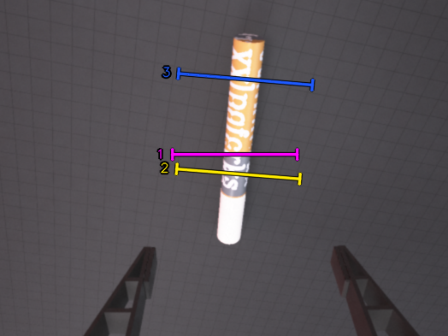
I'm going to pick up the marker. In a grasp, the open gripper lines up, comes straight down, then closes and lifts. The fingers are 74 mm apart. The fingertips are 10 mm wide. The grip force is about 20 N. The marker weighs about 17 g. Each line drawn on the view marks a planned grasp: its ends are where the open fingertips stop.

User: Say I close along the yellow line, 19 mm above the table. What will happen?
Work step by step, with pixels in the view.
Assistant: Open fingertips: [176, 169] and [299, 178]
Way in: clear.
Between the pads: nothing. They close 3 mm short of it.
Answer: The fingers miss it, and close on air.
